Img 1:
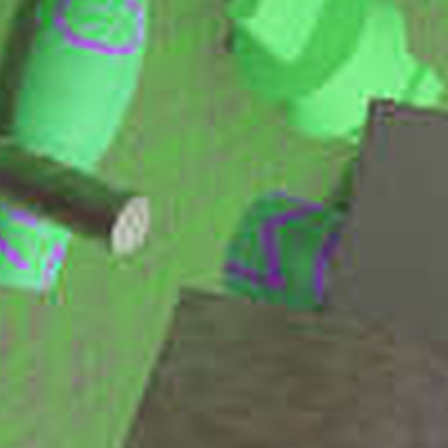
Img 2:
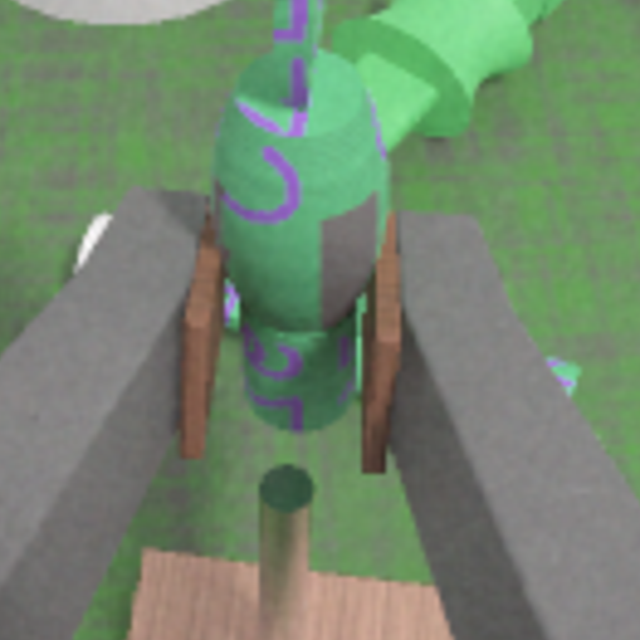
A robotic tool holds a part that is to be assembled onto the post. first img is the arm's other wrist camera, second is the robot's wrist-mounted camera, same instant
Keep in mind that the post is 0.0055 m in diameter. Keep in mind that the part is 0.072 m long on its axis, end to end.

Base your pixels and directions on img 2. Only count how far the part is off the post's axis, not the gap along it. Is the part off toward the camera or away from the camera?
away from the camera

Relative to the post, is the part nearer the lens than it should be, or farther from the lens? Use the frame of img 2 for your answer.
Farther

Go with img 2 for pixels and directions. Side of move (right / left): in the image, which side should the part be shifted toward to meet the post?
Left

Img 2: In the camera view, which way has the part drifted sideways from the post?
To the right

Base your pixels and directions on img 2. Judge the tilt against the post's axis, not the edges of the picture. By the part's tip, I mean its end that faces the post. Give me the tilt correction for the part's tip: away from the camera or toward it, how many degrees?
Away from the camera, 2°

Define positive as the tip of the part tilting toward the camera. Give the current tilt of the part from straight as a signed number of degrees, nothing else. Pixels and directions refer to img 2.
2

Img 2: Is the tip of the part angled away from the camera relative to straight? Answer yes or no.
no

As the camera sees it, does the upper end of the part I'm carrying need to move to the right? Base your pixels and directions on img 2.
Yes

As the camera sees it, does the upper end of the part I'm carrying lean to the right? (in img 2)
No
